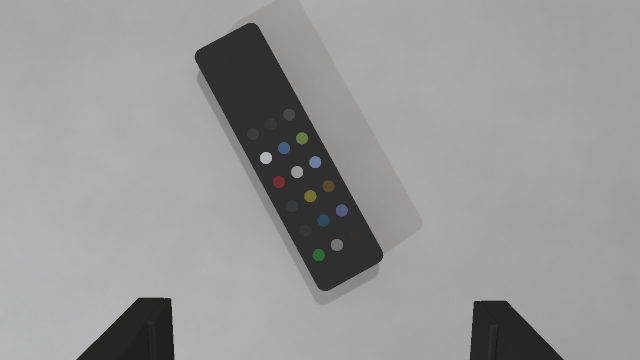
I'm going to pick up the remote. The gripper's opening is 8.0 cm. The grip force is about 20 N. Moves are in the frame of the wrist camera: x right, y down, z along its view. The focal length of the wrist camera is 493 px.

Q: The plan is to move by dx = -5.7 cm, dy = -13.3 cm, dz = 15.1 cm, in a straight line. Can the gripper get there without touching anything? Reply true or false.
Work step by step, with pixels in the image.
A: Path of the gripper's tip: (321, 335) to (221, 22)
Height above the table: 16.7 cm to 2.7 cm
Nothing is in the way.
Answer: true

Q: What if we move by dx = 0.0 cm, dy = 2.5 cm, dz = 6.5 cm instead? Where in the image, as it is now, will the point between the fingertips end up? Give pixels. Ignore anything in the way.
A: (321, 346)

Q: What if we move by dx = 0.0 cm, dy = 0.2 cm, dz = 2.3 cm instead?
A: (321, 318)

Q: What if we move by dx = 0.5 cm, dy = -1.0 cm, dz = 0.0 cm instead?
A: (340, 297)
